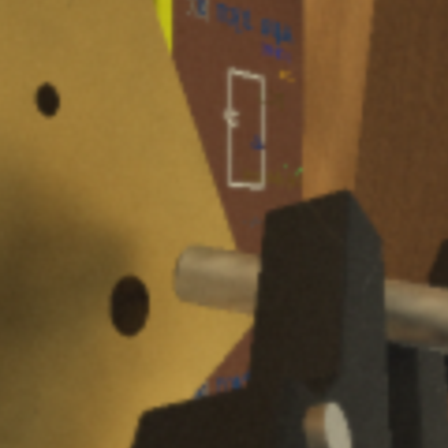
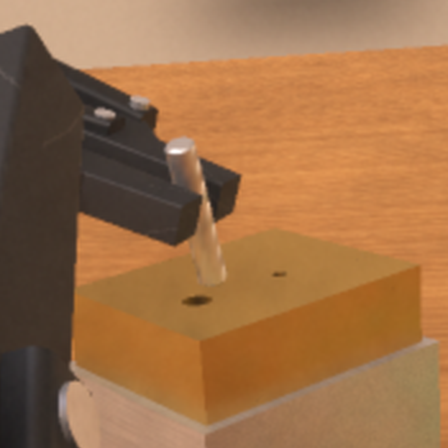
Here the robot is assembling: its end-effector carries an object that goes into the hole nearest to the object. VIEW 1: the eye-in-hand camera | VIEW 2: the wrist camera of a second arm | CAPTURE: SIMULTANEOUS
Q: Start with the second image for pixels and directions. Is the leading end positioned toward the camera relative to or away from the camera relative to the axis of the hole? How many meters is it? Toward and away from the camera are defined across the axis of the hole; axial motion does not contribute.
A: 0.002 m toward

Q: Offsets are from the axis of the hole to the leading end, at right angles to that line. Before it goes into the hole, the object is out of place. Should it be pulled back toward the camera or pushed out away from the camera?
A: Pushed out

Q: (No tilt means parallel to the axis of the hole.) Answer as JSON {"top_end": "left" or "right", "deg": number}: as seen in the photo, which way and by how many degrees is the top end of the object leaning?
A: {"top_end": "left", "deg": 8}

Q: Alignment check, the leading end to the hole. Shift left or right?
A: Left

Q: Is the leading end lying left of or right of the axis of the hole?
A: Right

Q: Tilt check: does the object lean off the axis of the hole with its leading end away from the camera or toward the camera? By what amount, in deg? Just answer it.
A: 16° away
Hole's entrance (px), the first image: x=130, y=306
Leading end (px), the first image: x=183, y=272
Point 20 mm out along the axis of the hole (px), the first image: x=293, y=311
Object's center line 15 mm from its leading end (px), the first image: x=319, y=297
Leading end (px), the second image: x=213, y=279
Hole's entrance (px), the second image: x=197, y=300
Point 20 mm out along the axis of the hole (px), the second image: x=189, y=211
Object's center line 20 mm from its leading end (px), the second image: x=193, y=200
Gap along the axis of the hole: 0.005 m
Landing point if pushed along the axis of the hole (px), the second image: x=214, y=302
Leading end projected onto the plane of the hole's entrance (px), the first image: x=144, y=271

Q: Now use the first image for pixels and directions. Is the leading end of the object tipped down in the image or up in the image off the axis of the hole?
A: Up

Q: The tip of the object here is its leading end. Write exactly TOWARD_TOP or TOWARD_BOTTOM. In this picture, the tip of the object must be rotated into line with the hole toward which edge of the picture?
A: TOWARD_BOTTOM
